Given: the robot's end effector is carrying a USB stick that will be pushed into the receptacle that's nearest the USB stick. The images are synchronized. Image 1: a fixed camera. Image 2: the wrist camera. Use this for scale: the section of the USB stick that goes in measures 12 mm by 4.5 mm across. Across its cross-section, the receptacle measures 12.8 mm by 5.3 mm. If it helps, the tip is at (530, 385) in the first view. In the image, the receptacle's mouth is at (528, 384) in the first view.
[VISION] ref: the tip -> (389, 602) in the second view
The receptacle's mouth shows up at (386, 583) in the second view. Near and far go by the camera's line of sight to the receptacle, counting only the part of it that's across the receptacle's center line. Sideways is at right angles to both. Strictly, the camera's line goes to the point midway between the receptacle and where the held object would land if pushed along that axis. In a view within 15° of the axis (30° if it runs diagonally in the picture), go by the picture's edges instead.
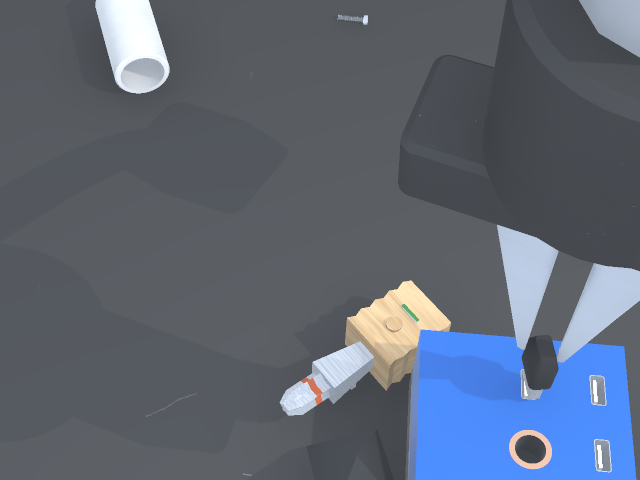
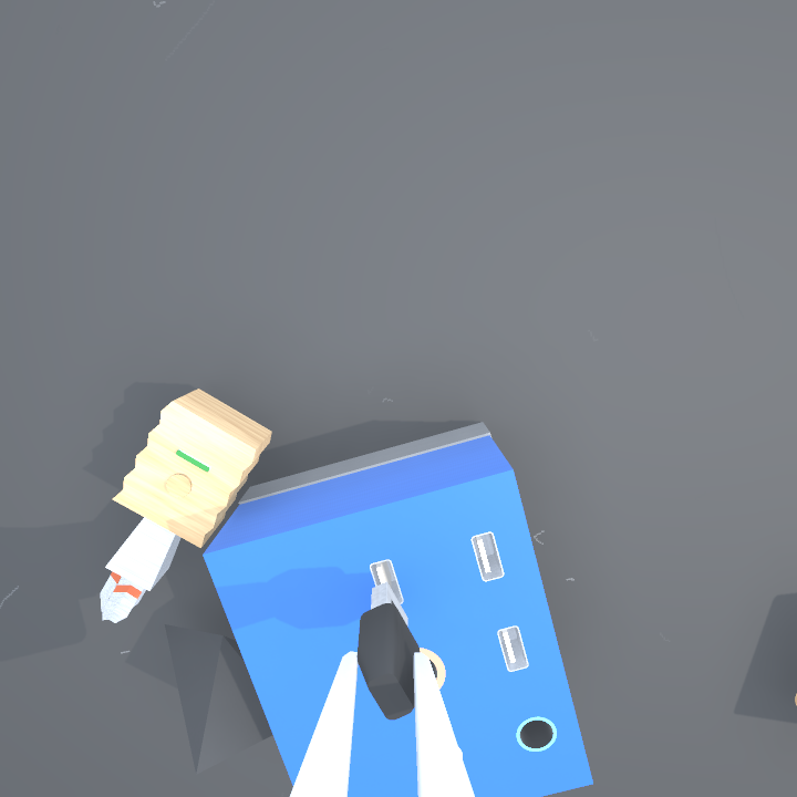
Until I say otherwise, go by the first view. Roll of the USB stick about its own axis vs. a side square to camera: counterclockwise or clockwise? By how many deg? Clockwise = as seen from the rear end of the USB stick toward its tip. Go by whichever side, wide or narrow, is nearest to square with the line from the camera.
31° counterclockwise
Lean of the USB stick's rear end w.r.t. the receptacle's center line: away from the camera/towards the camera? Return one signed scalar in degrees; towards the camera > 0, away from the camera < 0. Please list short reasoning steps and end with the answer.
If it were straight, the USB stick would be seen about 31° from end-on
It's seen about 29° from end-on
Its rear end leans 31 - 29 = 2° towards the camera, so its tip points away from the camera
So: +2
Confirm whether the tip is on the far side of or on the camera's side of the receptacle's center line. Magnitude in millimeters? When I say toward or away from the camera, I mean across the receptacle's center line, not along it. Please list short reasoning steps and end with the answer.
The first view: tip at (530, 385), receptacle at (528, 384)
The second view: tip at (389, 602), receptacle at (386, 583)
Let g be the gap along the axis, d the offset away from the first view's camera, and s the offset to the right in the first view
s ≈ 1.0 mm
In the first view it looks -0.1 mm out along the axis: 0.51 g + 0.86 d = -0.1
In the second view it looks 4.6 mm out along the axis: 0.51 g - 0.86 d + 0.02 s = 4.6
Solving: g = 4.4 mm, d = -2.7 mm
So: 2.7 mm to the camera's side
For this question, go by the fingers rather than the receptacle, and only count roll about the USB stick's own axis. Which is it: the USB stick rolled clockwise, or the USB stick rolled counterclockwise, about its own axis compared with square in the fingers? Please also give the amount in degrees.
28° counterclockwise
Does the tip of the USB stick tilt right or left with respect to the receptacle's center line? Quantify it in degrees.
1° left
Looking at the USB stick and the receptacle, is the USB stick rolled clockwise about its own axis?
no
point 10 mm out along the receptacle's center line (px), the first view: (532, 372)
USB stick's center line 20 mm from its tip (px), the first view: (540, 361)
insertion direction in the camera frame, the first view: [-0.02, 0.59, 0.81]
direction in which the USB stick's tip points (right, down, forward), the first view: [-0.02, 0.56, 0.83]
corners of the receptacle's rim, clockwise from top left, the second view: (370, 565), (389, 560), (402, 602), (383, 607)
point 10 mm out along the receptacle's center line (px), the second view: (386, 605)
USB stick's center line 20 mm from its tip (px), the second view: (390, 657)
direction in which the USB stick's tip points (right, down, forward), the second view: [-0.02, -0.22, 0.97]
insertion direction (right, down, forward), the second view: [-0.01, -0.19, 0.98]
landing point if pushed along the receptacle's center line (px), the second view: (390, 593)
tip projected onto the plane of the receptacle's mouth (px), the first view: (528, 390)
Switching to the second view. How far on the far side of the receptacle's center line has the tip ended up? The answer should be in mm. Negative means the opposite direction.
+2.8
